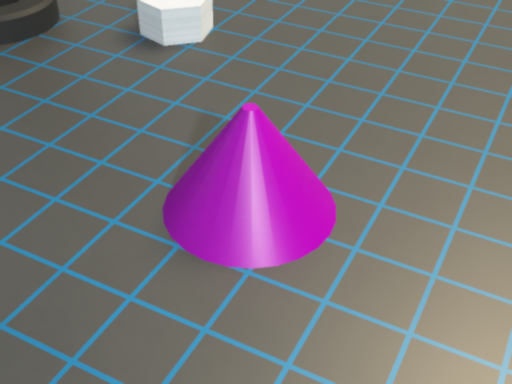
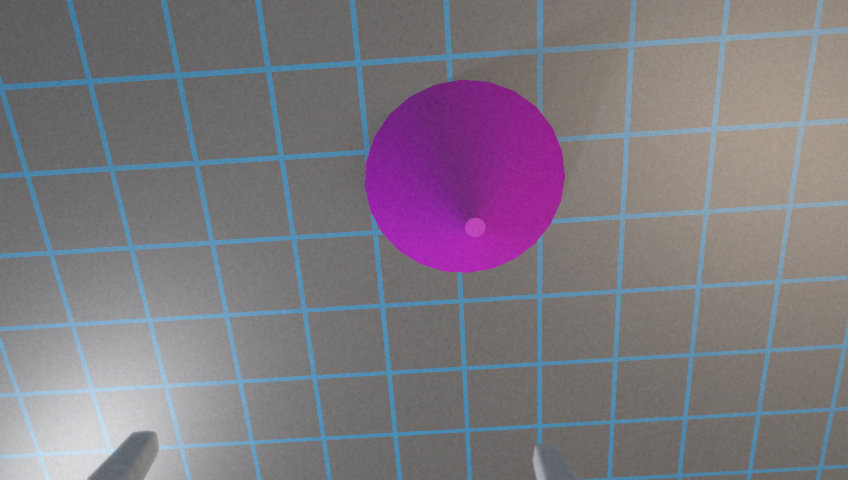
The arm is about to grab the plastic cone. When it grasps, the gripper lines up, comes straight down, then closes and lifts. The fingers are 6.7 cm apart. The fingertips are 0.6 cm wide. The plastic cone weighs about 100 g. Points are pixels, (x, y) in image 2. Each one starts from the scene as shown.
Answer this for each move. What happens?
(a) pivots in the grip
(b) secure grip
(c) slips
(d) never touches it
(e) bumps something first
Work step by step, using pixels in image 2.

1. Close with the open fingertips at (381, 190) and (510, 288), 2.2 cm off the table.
Way in: clear.
The fingers overlap it by 1.5 cm from their tips.
They meet a corner or a slope.
That's too steep for friction to hold.
Answer: c

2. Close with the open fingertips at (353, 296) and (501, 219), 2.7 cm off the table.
Way in: a finger hits the plastic cone at (504, 227).
Answer: e
